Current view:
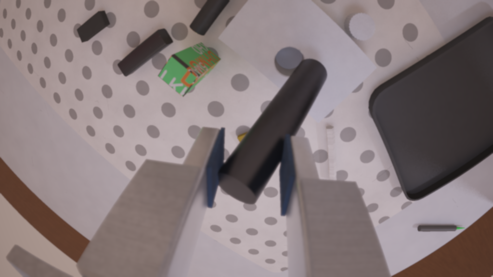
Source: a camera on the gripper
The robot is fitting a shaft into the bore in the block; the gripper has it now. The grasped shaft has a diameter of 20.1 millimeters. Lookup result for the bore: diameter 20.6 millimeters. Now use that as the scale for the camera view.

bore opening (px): (289, 61)
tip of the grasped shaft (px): (312, 72)
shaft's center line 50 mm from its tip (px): (280, 122)
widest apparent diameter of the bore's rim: 30 px
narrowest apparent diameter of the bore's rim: 29 px
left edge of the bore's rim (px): (274, 61)
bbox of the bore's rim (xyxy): [274, 47, 304, 76]
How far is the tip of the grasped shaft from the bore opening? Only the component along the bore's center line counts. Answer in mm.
Unclear from nearly end-on: roughly 3 to 20 mm. A side view would help.
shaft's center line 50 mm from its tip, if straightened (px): (323, 99)
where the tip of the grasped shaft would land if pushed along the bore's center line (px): (310, 68)
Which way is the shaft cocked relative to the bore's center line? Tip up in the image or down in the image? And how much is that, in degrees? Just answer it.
up, 19°
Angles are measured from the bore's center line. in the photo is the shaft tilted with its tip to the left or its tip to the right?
right
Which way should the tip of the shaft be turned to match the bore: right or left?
Left
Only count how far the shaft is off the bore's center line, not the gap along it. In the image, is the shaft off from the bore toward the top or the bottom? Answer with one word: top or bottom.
bottom
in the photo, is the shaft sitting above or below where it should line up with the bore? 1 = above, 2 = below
2
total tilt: 30°
